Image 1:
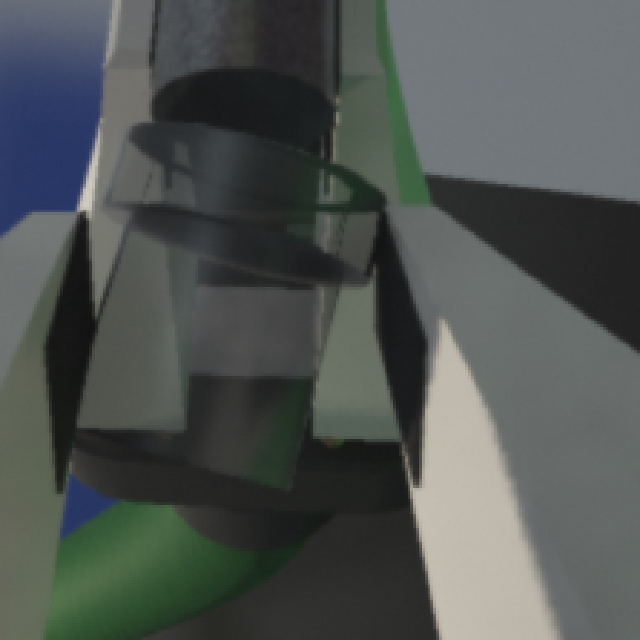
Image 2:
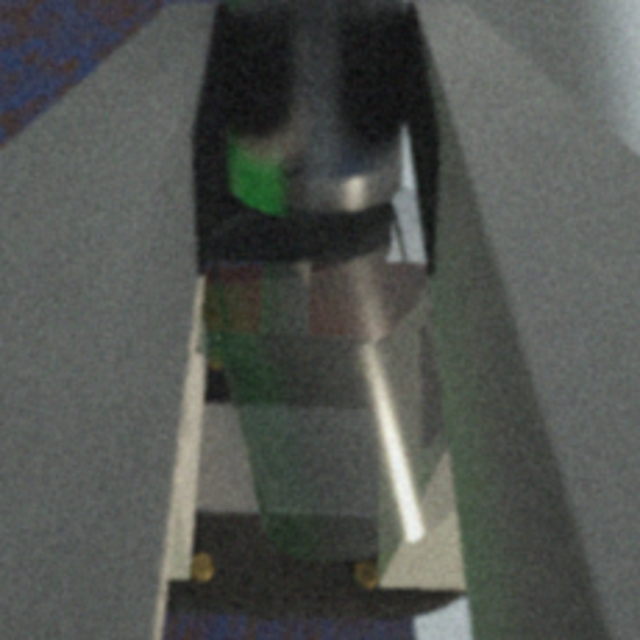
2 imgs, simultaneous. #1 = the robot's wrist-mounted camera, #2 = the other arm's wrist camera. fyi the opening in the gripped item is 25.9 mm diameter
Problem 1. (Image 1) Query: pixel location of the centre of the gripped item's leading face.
(255, 170)

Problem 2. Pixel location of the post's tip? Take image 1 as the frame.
(242, 115)

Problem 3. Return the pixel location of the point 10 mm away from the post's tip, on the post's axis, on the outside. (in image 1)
(238, 184)

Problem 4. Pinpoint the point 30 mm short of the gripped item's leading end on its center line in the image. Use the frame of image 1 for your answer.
(192, 398)

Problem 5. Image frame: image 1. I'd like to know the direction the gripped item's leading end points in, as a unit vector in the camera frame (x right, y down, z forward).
[0.27, -0.93, 0.24]

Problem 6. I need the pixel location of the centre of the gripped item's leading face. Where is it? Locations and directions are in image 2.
(301, 229)

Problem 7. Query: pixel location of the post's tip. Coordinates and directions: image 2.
(316, 174)

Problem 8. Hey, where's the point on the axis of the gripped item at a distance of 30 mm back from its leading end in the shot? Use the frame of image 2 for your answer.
(352, 443)

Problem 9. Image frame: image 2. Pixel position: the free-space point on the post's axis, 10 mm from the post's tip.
(316, 240)

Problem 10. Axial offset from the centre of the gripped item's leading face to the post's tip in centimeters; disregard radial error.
0.62 cm

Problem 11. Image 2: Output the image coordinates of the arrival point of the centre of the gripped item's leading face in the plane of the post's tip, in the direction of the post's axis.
(301, 187)

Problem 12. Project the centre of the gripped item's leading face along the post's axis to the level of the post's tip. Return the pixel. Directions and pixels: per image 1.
(257, 128)

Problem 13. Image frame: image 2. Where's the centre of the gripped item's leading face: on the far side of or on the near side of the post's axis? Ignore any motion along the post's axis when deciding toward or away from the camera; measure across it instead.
near side

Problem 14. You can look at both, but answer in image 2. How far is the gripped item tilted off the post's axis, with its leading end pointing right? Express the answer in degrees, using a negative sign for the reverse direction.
-13

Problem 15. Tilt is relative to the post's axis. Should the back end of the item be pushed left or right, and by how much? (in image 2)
Left, 13°

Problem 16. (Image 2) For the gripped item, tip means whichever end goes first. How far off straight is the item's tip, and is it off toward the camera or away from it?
13°, away from the camera

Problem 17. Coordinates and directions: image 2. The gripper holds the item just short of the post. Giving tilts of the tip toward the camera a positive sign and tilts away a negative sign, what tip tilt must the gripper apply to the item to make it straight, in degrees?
+13°
